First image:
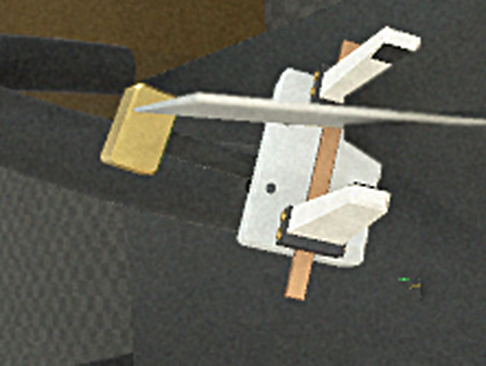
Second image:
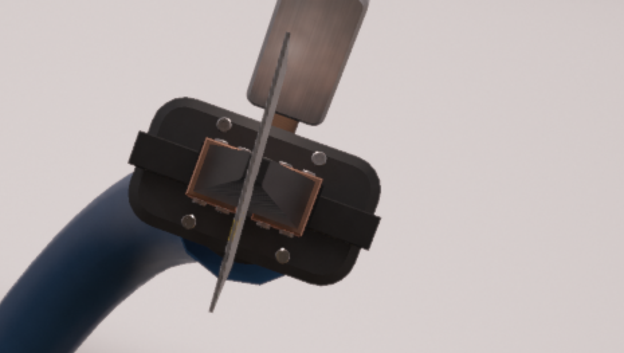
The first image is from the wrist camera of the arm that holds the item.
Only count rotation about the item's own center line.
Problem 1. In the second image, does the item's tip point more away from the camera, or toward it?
Toward
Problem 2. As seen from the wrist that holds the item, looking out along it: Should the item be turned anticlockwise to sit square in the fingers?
Yes
